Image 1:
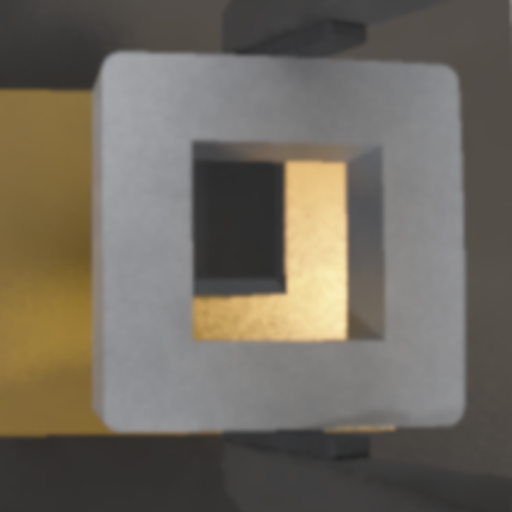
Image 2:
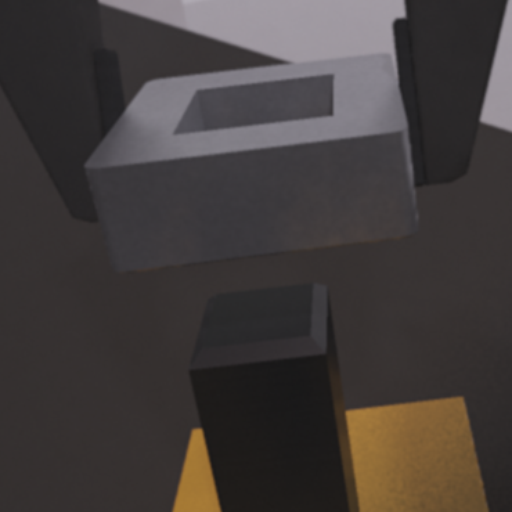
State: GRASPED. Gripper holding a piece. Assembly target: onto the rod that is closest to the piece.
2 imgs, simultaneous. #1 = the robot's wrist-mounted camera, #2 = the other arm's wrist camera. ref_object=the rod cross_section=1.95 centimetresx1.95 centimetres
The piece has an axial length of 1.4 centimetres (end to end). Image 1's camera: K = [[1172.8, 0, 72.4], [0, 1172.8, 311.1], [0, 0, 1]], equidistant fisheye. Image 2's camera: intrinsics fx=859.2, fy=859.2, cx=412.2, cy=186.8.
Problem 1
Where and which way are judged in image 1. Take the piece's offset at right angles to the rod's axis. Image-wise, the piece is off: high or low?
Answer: Low
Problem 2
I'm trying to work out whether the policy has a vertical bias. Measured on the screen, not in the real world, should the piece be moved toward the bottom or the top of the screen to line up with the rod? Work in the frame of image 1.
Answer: Top
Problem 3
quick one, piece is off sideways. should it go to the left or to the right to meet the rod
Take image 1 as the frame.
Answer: to the left
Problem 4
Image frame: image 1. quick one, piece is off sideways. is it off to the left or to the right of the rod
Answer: to the right
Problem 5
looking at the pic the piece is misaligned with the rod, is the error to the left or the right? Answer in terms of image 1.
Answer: to the right
